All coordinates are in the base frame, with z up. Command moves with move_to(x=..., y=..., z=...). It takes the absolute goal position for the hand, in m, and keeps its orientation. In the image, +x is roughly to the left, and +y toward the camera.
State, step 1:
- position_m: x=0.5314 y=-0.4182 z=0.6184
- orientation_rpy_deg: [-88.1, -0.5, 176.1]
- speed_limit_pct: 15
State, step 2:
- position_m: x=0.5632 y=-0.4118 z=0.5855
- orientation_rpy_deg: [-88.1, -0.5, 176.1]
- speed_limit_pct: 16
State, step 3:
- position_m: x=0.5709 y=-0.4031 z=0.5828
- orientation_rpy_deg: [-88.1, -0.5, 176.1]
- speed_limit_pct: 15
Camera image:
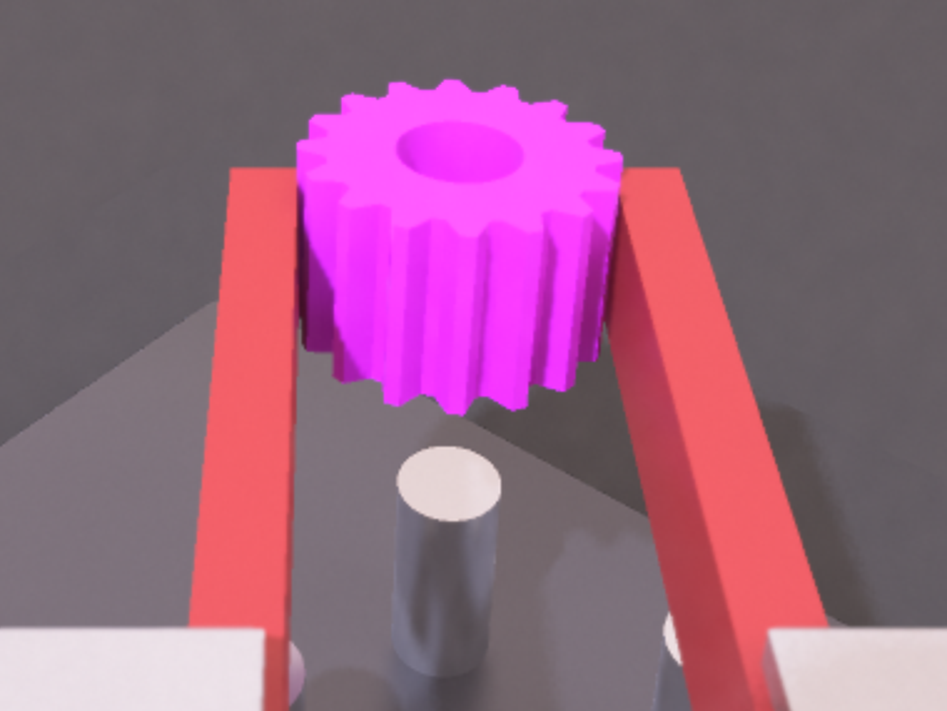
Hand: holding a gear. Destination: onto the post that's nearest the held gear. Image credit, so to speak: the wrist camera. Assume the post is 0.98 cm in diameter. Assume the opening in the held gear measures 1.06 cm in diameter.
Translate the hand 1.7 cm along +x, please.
move_to(x=0.5879, y=-0.4031, z=0.5828)
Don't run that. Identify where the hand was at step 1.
x=0.5314 y=-0.4182 z=0.6184
